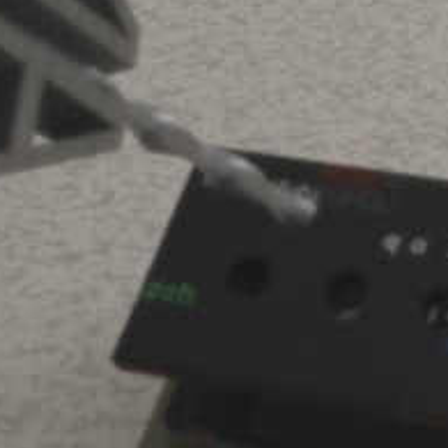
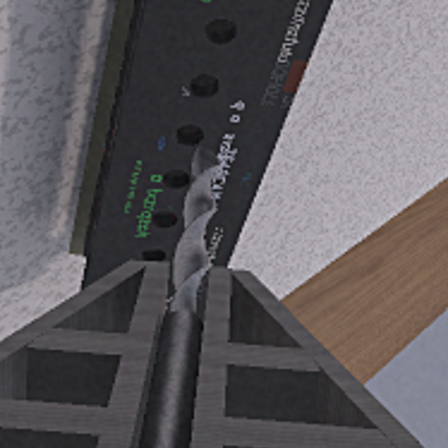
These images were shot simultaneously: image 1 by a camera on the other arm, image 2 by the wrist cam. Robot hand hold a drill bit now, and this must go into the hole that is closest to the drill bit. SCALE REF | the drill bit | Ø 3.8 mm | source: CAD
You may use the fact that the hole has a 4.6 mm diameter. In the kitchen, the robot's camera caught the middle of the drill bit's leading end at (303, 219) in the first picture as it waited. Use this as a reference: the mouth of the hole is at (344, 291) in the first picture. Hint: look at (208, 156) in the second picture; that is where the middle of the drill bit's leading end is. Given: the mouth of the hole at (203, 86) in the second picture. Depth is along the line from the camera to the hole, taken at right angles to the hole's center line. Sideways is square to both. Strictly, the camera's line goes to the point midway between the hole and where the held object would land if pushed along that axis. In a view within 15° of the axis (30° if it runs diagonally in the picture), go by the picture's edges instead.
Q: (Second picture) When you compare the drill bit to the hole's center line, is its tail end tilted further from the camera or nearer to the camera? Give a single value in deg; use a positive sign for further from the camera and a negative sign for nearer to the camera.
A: -20.1
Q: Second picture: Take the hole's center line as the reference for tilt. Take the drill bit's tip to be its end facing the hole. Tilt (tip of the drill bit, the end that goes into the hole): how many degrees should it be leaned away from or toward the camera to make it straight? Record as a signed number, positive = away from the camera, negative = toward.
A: -20.1°
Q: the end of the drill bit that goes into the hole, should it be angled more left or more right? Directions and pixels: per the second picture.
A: left
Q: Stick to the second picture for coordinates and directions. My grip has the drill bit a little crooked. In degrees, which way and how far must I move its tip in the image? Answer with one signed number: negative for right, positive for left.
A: 6.0°
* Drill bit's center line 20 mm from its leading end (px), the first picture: (155, 130)
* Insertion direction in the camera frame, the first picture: [0.17, 0.44, 0.88]
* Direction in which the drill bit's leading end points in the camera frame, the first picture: [0.50, 0.29, 0.82]
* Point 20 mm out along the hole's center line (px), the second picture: (210, 197)
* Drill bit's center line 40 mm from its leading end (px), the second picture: (168, 424)
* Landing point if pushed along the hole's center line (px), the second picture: (204, 87)
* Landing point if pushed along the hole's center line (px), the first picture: (346, 291)
